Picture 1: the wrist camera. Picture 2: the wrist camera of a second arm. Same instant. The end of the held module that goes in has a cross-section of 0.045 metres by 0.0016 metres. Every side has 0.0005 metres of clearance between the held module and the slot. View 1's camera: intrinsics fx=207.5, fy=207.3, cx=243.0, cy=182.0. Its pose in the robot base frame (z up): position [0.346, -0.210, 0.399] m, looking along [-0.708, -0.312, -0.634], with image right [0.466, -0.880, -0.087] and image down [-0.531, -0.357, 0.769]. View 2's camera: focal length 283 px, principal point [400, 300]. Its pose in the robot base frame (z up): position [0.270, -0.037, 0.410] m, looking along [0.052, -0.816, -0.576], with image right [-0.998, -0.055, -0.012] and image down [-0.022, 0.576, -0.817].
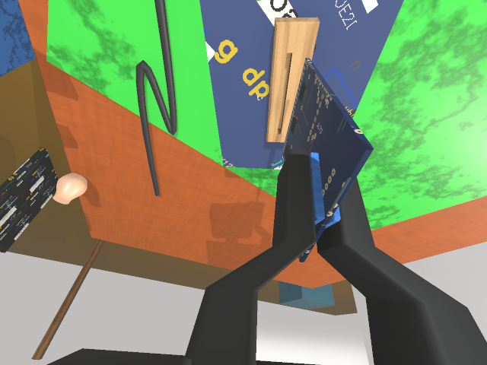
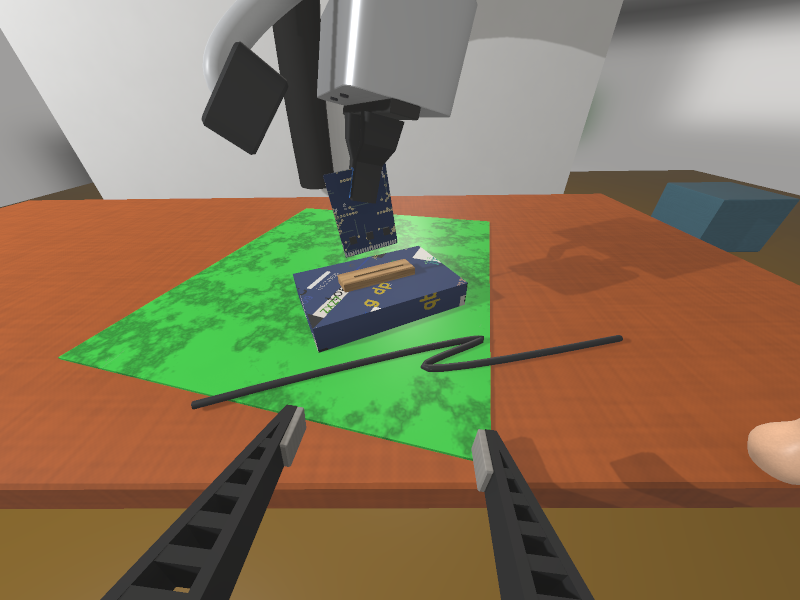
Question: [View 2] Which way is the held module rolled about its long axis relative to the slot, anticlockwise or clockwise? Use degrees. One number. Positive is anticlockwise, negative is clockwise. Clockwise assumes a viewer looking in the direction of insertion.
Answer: -5
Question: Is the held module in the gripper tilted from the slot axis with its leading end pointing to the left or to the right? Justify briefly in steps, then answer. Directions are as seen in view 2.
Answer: Leading end at [372, 250]
30 mm back along its center line: [364, 214]
If it were straight, that would be at [369, 214]
The difference has a component of 4.9 px to the left
At about 1.31 px/mm, that's 4.9 / 1.31 = 3.7 mm
Its back end leans asin(3.7 / 30) = 7° that way, so its leading end points to the right
=> right
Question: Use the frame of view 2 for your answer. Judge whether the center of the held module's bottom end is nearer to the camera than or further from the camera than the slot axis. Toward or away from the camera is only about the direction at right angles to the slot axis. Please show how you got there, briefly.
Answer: View 2: leading end at [372, 250], slot at [379, 270]
View 1: leading end at [293, 111], slot at [283, 99]
Let g be the gap along the axis, d the offset away from view 2's camera, and s the offset to the right in view 2
s ≈ -5.2 mm
In view 2 it looks 17.2 mm out along the axis: 0.87 g + 0.49 d + 0.01 s = 17.2
In view 1 it looks 4.3 mm across the axis (right is positive): 0.86 d - 0.52 s = 4.3
Solving: g = 18.8 mm, d = 1.9 mm
=> further
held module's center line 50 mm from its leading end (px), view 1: [315, 186]
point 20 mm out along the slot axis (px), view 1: [284, 121]
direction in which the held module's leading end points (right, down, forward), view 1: [0.05, -0.69, 0.72]
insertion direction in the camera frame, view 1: [0.09, -0.77, 0.63]
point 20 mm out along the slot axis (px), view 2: [378, 249]
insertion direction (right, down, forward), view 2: [0.01, 0.82, 0.58]
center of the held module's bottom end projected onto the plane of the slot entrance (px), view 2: [373, 269]
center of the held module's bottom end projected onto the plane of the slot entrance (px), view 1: [291, 92]
